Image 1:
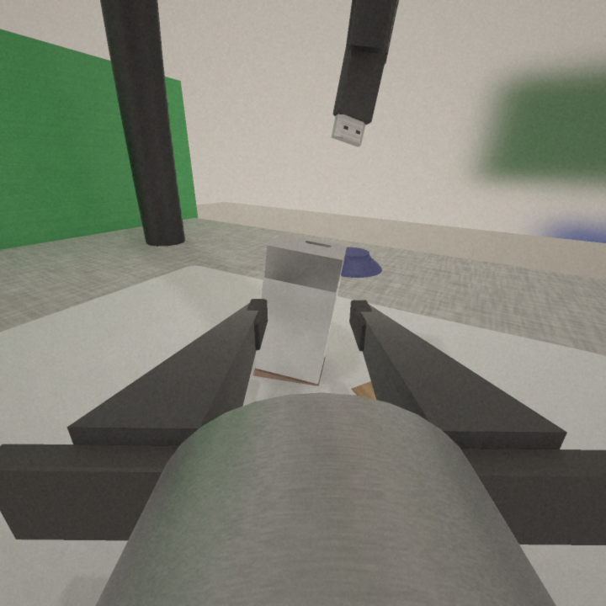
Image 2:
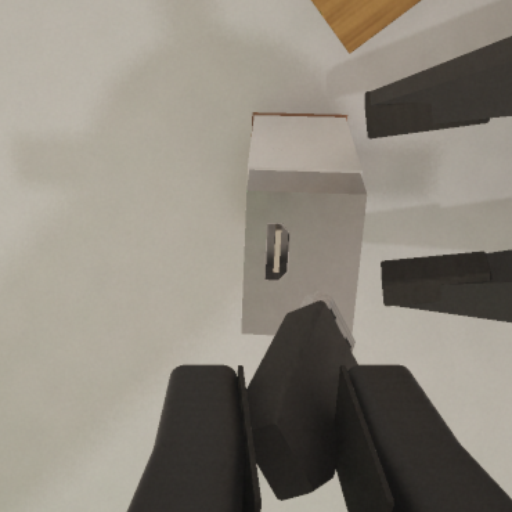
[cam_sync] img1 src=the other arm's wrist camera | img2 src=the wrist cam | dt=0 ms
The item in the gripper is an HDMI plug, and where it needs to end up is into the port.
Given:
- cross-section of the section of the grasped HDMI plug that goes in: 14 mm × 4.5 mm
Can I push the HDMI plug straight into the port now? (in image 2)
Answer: Not yet. Swing the HDMI plug's rear end 12.6° to the right and 2.3° further from the camera, pivoting on its leading end. Twist it 31.3° clockwise, as seen from its rear end. Shift the HDMI plug 10.9 mm to the left and 5.4 mm further from the camera. Then push it straight in.
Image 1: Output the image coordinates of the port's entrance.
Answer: (318, 244)
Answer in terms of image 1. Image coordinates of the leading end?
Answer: (347, 141)
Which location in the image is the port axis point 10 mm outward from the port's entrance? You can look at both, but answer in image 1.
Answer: (321, 226)
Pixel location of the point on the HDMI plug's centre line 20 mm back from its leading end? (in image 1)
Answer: (357, 90)
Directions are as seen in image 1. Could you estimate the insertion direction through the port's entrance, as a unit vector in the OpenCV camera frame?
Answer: [-0.14, 0.88, 0.45]
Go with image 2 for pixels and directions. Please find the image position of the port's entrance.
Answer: (277, 252)
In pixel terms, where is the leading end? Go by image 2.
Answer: (333, 323)
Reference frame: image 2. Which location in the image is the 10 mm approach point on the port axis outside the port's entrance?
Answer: (277, 268)
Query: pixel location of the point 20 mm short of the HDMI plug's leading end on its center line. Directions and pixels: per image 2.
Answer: (312, 373)
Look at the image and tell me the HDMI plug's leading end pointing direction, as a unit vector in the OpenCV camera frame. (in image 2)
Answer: [0.33, -0.41, 0.85]
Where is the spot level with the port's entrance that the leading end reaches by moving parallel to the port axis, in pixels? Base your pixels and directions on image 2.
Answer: (321, 229)
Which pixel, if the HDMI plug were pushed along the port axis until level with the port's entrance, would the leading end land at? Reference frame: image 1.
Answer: (327, 251)
